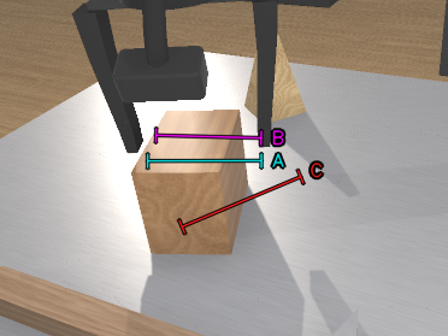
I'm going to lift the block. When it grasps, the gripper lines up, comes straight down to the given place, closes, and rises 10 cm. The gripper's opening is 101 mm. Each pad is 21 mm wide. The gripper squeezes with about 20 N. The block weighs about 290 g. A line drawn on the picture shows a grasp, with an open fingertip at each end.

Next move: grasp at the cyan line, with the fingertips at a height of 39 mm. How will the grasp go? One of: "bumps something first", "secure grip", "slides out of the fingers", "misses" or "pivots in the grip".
secure grip
